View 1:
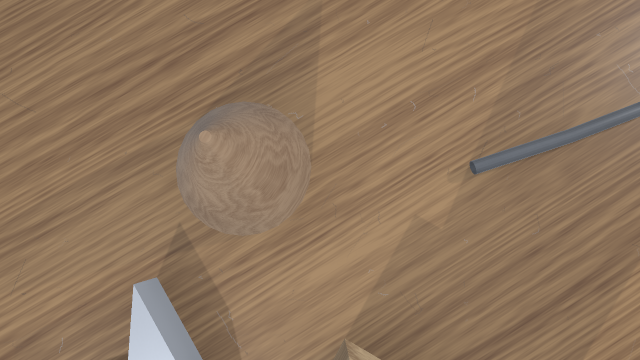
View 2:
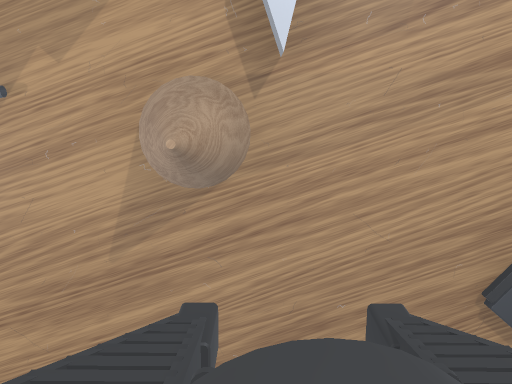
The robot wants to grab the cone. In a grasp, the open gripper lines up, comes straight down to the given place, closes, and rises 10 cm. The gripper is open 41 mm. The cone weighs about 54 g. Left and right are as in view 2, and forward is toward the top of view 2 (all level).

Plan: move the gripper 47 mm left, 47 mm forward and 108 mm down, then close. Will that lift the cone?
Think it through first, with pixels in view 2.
Open fingertips: (142, 132) and (224, 132)
Their height above the table: 40 mm
Way in: clear.
The fingers overlap it by 32 mm from their tips.
Width at the pads: 31 mm
Once gripped, the pads press on it about 25° from head-on.
Weight: about 54 g
Center of mass: (189, 135), 3 mm horizontally from the middle of where it's gripped
The pads can hold that.
Answer: Yes.

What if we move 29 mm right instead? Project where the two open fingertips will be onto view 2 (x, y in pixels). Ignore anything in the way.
(323, 325) and (470, 326)

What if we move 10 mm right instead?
(253, 325) and (400, 326)
